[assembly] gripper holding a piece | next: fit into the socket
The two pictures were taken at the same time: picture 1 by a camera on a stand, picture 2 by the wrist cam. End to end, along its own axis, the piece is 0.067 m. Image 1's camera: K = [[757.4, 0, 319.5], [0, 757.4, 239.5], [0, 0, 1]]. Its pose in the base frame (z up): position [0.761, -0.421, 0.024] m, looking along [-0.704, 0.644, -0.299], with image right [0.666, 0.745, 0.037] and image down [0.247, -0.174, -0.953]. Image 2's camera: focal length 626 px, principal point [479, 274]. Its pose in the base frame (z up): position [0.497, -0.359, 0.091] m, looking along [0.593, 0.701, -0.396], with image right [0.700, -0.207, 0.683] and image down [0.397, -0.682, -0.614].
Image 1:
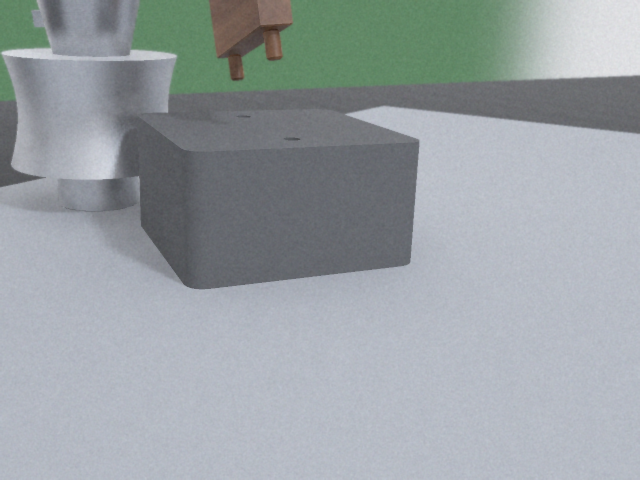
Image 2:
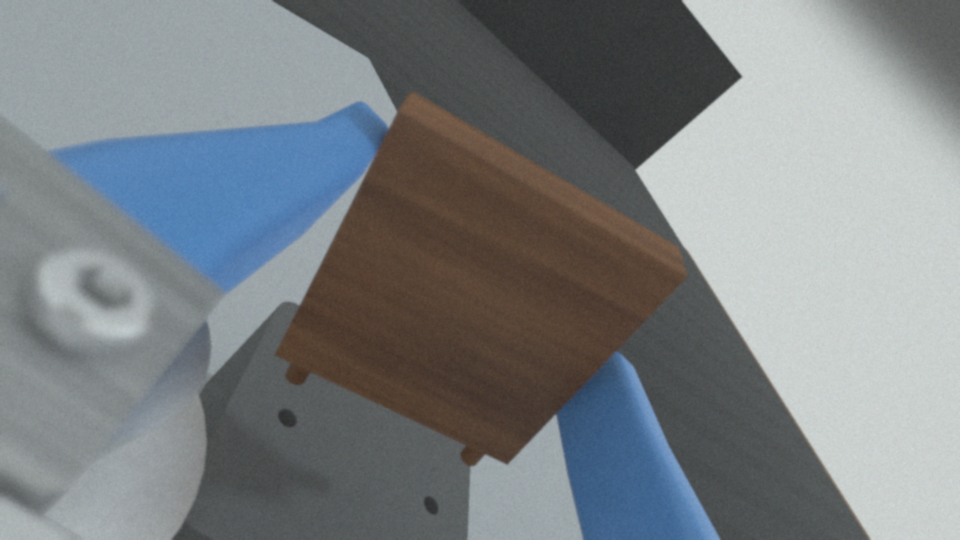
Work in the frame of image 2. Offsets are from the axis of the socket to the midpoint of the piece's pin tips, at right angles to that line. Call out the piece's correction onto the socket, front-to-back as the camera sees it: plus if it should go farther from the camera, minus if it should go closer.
+4.3 mm

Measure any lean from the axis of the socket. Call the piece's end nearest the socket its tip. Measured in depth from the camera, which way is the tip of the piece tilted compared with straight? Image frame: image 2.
Away from the camera

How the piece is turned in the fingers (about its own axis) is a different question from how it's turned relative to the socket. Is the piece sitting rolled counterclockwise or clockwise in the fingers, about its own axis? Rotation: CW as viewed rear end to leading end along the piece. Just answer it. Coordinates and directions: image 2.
counterclockwise

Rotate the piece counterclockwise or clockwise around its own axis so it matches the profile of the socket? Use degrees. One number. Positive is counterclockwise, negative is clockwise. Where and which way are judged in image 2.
3.1

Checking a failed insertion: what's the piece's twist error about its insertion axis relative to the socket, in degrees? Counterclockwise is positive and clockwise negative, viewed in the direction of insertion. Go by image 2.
-3.1°

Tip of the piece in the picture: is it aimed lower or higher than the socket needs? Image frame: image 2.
lower
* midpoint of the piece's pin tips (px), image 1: [254, 71]
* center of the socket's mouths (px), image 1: [265, 126]
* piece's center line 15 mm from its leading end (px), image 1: [248, 20]
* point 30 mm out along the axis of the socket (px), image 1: [267, 22]
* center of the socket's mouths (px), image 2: [363, 463]
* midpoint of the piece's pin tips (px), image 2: [383, 419]
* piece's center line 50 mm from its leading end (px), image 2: [499, 256]
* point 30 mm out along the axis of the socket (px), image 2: [448, 394]
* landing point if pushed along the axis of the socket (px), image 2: [340, 456]
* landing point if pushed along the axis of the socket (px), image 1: [254, 123]

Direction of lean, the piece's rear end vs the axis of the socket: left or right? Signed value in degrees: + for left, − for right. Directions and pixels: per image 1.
8.4
